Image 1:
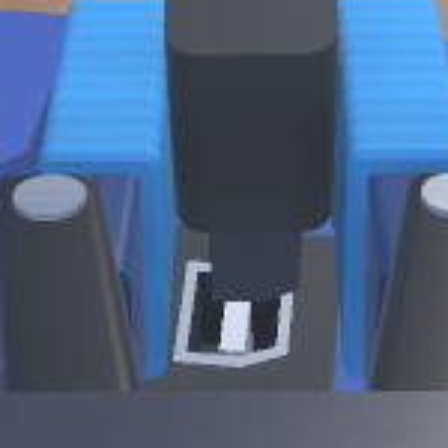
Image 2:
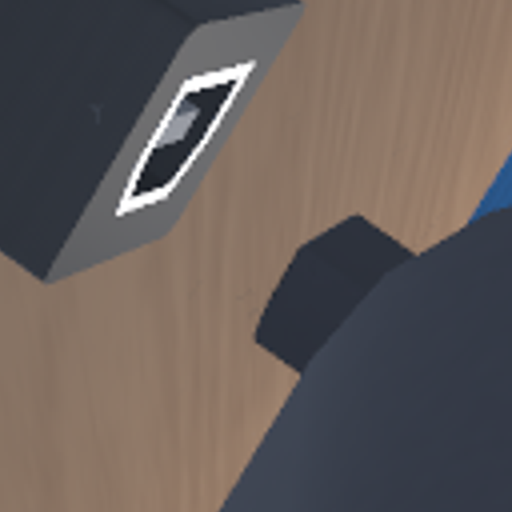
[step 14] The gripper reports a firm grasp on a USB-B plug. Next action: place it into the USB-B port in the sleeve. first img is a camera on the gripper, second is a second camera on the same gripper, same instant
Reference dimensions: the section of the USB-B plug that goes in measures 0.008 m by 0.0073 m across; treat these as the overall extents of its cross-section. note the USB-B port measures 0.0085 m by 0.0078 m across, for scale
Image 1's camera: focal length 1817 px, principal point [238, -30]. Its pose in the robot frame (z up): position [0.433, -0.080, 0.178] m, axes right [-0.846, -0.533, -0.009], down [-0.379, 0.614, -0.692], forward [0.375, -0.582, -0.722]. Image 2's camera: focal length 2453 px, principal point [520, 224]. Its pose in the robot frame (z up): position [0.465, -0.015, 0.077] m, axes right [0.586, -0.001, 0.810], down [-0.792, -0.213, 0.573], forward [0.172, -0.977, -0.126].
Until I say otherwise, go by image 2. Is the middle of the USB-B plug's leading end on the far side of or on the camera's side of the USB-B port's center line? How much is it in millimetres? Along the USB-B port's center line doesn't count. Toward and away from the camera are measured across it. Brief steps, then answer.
Image 2: tip at [299, 276], USB-B port at [180, 138]
Image 1: tip at [256, 262], USB-B port at [235, 314]
Let g be the gap along the axis, d the offset away from image 2's camera, and s the offset downward in image 2
s ≈ 2.5 mm
In image 2 it looks 10.2 mm out along the axis: 0.97 g + 0.26 d = 10.2
In image 1 it looks 4.2 mm out along the axis: 0.55 g + 0.75 d - 0.38 s = 4.2
Solving: g = 10.8 mm, d = -1.1 mm
Answer: camera's side, 1.1 mm
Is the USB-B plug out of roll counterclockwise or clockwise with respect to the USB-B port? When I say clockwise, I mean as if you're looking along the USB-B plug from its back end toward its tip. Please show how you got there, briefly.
Across its tip, its midline runs from [270, 325] to [328, 227]
Matched to the USB-B port, that would run from [268, 326] to [330, 225]
So it's rolled about 6° counterclockwise
Answer: counterclockwise
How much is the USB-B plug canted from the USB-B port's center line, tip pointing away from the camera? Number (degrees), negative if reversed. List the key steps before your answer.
If it were straight, the USB-B plug would be seen about 79° from end-on
It's seen about 78° from end-on
Its back end leans 79 - 78 = 1° towards the camera, so its tip points away from the camera
Answer: 1
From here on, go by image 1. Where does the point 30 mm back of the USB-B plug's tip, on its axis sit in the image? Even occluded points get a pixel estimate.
[251, 26]
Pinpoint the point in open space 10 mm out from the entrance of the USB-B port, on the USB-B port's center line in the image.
[234, 249]
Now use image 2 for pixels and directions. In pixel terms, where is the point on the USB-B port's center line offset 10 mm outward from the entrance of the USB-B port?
[316, 235]
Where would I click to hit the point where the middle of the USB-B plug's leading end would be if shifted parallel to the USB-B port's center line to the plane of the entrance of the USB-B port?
[152, 170]
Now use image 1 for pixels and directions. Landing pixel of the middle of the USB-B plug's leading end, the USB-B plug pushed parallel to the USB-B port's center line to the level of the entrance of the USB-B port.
[256, 333]
